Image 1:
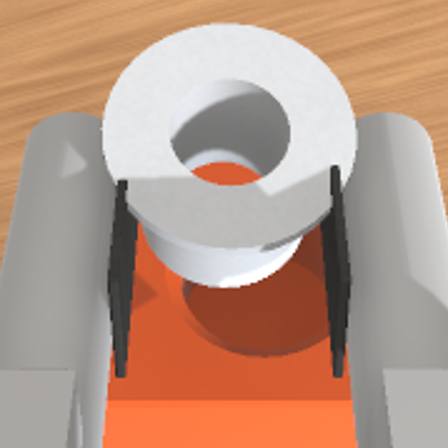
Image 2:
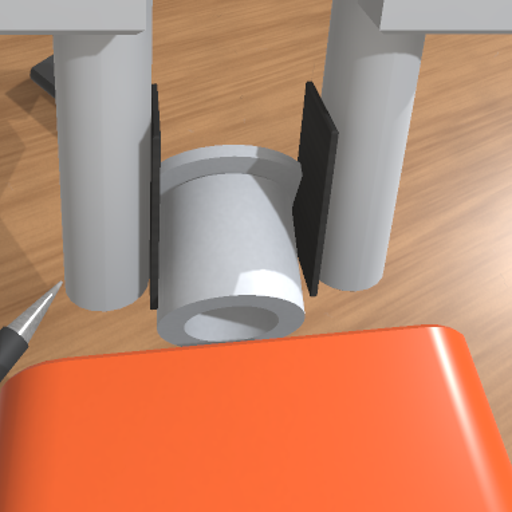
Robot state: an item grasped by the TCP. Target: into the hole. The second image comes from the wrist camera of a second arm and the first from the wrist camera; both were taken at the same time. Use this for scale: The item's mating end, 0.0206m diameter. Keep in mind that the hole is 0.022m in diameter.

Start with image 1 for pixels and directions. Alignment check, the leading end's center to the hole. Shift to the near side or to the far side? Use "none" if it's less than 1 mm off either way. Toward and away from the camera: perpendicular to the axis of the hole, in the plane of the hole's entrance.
Near side
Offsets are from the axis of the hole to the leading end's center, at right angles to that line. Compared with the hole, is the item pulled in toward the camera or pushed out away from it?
Pushed out
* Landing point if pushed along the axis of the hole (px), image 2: [241, 415]
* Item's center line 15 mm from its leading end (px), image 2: [226, 225]
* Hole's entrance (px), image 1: [263, 267]
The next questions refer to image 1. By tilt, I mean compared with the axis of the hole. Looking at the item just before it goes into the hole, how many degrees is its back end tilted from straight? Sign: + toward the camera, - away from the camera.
+7°
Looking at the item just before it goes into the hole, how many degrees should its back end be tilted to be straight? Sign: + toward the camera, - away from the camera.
-7°
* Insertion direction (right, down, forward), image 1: [-0.01, 0.54, 0.84]
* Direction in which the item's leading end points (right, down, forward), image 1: [-0.06, 0.43, 0.90]
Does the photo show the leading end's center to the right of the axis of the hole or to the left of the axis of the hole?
Left
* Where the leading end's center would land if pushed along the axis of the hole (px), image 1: [223, 256]
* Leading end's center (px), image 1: [223, 209]
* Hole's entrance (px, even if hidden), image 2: [284, 405]
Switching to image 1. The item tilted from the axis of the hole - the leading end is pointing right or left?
Left
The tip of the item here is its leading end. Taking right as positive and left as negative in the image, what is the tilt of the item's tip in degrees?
-2°
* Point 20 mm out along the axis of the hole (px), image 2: [261, 262]
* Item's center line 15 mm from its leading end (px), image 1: [228, 154]
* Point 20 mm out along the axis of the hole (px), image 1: [267, 185]
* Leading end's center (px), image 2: [231, 324]
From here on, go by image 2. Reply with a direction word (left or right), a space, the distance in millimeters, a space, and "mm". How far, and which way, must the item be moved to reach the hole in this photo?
right 5 mm
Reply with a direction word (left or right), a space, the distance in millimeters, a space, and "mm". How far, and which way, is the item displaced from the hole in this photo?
left 5 mm
